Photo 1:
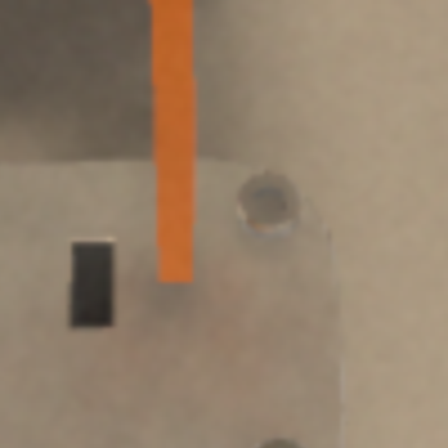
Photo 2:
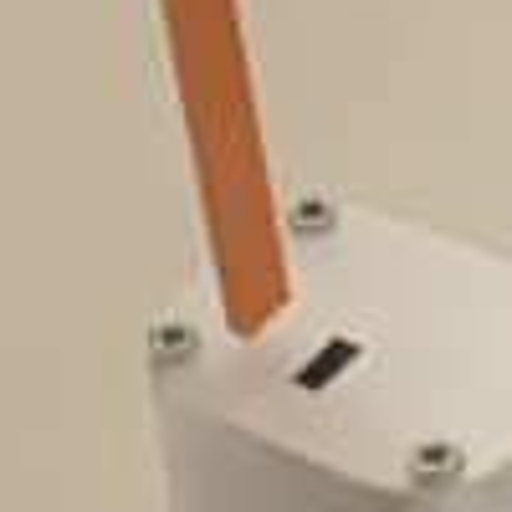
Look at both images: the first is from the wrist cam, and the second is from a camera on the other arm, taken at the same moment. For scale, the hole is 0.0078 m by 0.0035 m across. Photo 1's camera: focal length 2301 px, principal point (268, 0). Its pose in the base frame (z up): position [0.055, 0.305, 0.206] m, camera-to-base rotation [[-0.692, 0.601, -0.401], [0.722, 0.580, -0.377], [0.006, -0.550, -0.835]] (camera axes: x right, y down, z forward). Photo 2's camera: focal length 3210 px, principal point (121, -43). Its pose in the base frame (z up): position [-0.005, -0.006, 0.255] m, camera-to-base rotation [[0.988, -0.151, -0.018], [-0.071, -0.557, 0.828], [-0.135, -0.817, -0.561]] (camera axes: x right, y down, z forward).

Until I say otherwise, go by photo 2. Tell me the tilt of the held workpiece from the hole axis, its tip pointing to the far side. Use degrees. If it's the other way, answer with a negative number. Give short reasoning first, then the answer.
If it were straight, the held workpiece would be seen about 49° from end-on
It's seen about 49° from end-on
Its rear end leans 49 - 49 = 0°
Final answer: 0

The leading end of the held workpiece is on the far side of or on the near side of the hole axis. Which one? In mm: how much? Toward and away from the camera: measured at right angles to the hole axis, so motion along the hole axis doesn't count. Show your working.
Photo 2: tip at (260, 317), hole at (326, 363)
Photo 1: tip at (176, 245), hole at (91, 283)
Let g be the gap along the axis, d the offset away from photo 2's camera, and s the offset to the right in photo 2
s ≈ -6.0 mm
In photo 2 it looks 5.4 mm out along the axis: 0.75 g + 0.67 d + 0.01 s = 5.4
In photo 1 it looks 2.0 mm out along the axis: 0.45 g - 0.72 d - 0.52 s = 2.0
Solving: g = 3.8 mm, d = 3.9 mm
Final answer: far side, 3.9 mm

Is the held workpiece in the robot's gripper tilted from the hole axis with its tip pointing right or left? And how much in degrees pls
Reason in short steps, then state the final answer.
Tip at (260, 317)
30 mm back along its center line: (215, 85)
If it were straight, that would be at (225, 82)
The difference has a component of 11.0 px left
At about 10.41 px/mm, that's 11.0 / 10.41 = 1.1 mm
Its rear end leans asin(1.1 / 30) = 2° that way, so its tip points right
Final answer: right, 2°

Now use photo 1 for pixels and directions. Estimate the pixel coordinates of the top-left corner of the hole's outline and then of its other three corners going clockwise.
(70, 241), (113, 239), (113, 326), (69, 327)

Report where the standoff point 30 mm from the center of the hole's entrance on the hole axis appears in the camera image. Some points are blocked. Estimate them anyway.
(67, 93)

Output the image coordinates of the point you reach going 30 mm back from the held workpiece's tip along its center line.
(173, 36)

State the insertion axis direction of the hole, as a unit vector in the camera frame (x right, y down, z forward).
[-0.01, 0.55, 0.84]

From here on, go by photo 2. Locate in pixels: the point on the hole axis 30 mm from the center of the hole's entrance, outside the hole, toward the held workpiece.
(295, 130)

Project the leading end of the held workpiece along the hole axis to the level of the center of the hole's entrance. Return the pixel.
(264, 346)

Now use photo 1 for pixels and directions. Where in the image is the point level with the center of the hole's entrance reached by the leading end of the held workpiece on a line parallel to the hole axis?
(177, 267)

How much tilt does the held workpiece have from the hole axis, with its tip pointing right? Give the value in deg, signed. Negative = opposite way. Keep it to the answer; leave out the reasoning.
-1

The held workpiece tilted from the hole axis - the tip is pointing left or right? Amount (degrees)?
left, 1°
